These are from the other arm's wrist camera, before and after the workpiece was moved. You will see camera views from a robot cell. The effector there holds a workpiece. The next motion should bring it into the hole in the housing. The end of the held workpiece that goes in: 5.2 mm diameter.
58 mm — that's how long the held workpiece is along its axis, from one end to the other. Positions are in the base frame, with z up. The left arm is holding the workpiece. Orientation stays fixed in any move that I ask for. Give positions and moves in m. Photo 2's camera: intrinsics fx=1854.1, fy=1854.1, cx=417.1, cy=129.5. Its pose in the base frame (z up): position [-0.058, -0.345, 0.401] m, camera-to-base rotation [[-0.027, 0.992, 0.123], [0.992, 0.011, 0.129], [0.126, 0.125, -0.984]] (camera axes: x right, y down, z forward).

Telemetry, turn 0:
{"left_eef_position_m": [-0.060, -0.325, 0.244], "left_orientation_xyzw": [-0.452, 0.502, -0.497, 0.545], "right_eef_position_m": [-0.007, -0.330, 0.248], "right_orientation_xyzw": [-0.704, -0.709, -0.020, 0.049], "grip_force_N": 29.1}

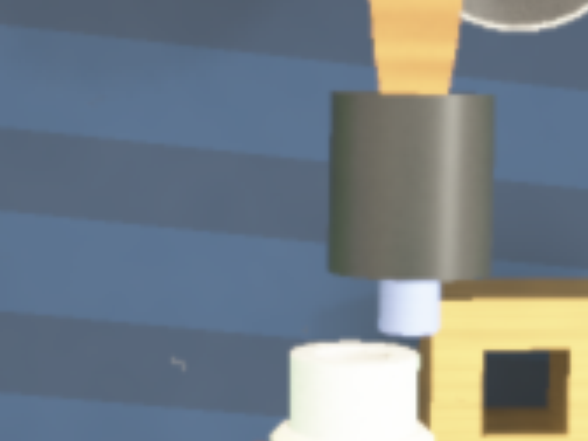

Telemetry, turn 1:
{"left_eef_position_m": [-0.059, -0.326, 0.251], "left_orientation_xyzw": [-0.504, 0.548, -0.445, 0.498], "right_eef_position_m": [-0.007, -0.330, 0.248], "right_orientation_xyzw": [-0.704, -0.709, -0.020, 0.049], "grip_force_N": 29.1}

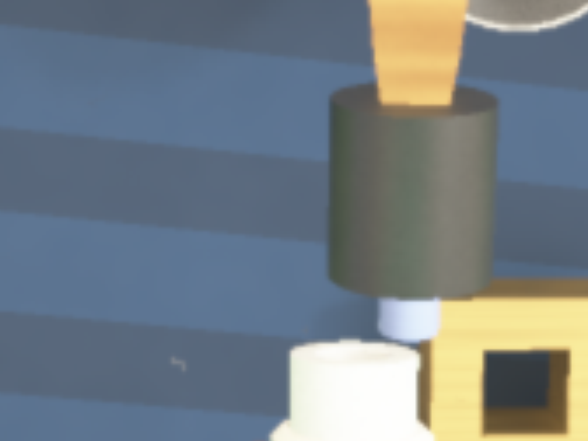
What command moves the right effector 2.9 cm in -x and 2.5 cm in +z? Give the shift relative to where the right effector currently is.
[-0.029, 0.000, 0.025]
